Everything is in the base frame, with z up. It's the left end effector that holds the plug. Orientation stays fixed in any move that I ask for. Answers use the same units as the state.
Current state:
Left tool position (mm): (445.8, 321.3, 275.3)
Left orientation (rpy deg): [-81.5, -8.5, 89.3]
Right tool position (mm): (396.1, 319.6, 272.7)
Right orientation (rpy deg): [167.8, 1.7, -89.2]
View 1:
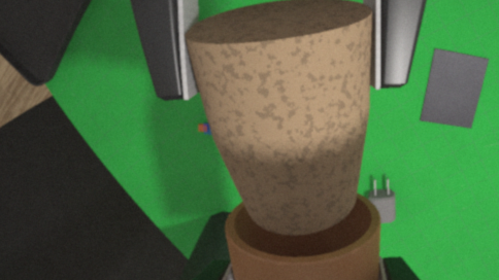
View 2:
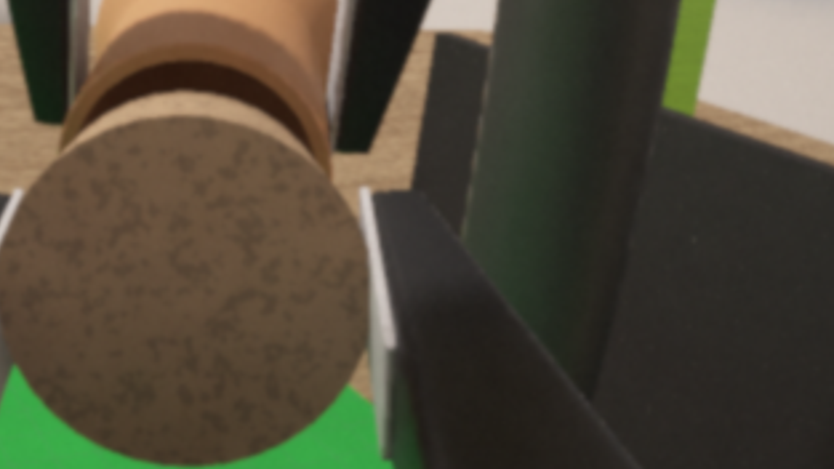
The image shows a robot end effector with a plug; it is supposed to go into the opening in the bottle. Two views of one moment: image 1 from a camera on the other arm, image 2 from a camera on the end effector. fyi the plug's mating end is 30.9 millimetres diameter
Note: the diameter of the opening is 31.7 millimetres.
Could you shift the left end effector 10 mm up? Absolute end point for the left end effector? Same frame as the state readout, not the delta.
(445.8, 321.3, 285.3)
